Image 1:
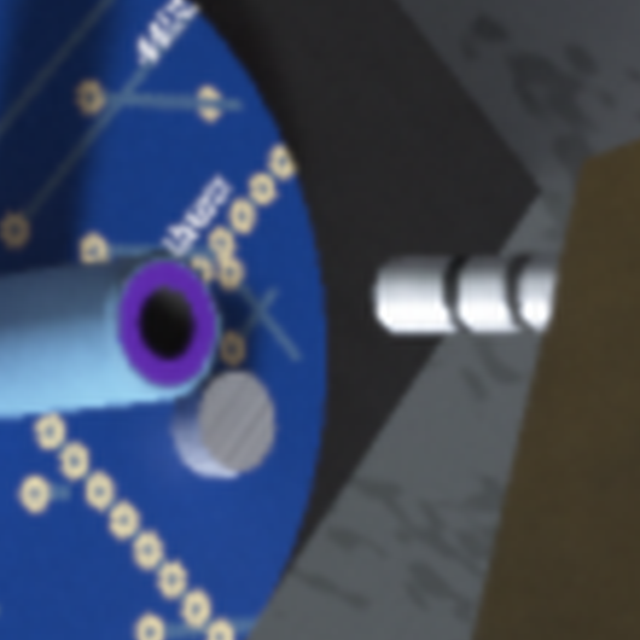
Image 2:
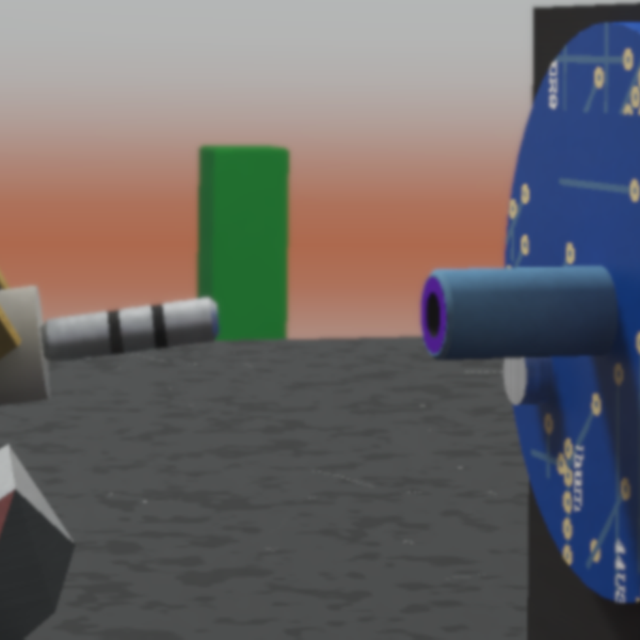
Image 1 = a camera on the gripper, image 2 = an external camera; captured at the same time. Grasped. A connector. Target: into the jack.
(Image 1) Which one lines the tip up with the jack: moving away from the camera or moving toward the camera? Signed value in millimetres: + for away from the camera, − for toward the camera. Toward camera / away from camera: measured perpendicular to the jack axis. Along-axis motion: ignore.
0
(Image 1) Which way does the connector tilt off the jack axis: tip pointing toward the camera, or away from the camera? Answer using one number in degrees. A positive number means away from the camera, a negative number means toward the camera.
-14
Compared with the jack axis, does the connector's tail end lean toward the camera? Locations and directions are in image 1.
No
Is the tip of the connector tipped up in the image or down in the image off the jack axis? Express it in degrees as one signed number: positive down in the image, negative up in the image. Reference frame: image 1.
-5
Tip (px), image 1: [390, 294]
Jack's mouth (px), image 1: [166, 323]
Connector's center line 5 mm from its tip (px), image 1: [475, 293]
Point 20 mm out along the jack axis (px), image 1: [413, 289]
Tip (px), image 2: [217, 318]
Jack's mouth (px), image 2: [433, 315]
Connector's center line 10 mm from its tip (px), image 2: [93, 335]
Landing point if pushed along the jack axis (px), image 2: [433, 313]
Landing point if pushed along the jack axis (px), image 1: [165, 325]
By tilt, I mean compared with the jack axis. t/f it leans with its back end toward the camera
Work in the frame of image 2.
false
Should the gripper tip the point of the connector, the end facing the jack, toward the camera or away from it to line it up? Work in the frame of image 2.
Away from it
